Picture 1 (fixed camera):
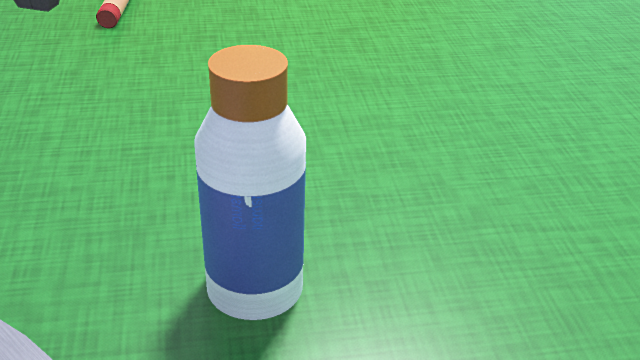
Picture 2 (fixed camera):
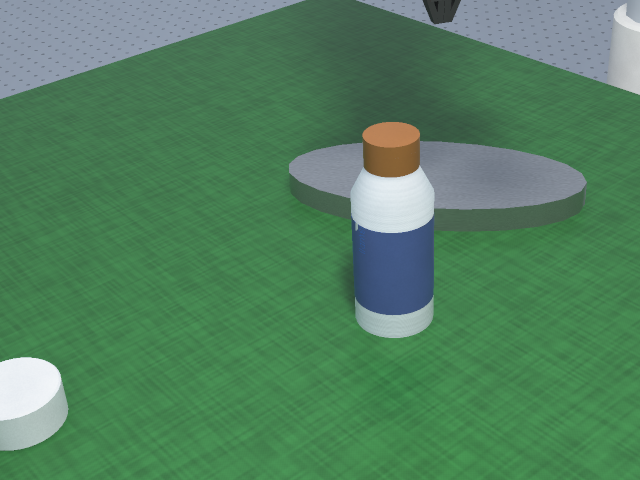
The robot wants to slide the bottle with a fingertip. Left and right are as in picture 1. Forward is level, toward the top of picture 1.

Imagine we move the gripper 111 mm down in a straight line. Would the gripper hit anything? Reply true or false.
false
